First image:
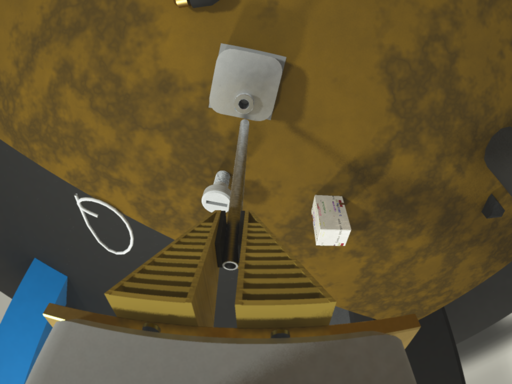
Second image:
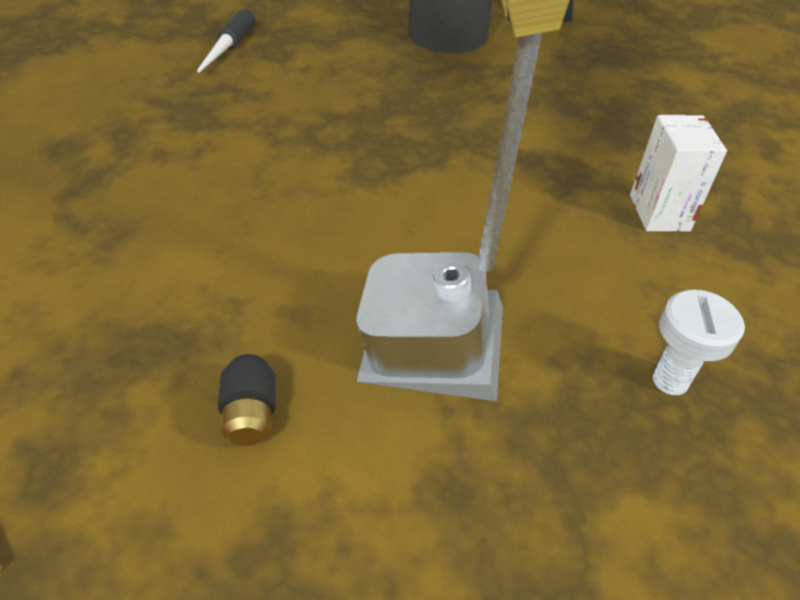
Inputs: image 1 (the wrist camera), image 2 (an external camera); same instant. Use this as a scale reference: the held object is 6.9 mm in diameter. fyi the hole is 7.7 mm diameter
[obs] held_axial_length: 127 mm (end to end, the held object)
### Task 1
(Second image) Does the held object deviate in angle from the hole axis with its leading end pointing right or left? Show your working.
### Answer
Leading end at (485, 266)
50 mm back along its center line: (505, 164)
If it were straight, that would be at (476, 165)
The difference has a component of 29.3 px right
At about 2.75 px/mm, that's 29.3 / 2.75 = 10.7 mm
Its rear end leans asin(10.7 / 50) = 12° that way, so its leading end points left
=> Left
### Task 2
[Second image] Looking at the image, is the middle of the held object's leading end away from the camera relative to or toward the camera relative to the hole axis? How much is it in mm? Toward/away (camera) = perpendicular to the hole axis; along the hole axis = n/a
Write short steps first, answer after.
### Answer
Leading end at (485, 266), hole at (451, 274)
Gap along the axis ≈ 0.9 mm
Pushed straight in, it lands at (485, 267)
Its miss has a component of 2.4 px away from the camera
Scale that way ≈ 1.61 px/mm
Offset = 2.4 / 1.61 = 1.5 mm
=> Away, 1.5 mm
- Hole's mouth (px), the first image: (243, 104)
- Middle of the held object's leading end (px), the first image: (244, 123)
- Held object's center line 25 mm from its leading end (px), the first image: (243, 139)
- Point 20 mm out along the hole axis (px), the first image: (242, 109)
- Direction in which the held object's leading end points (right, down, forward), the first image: [0.02, -0.66, 0.75]
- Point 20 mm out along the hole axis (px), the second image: (446, 237)
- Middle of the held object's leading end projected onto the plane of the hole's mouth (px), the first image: (244, 122)
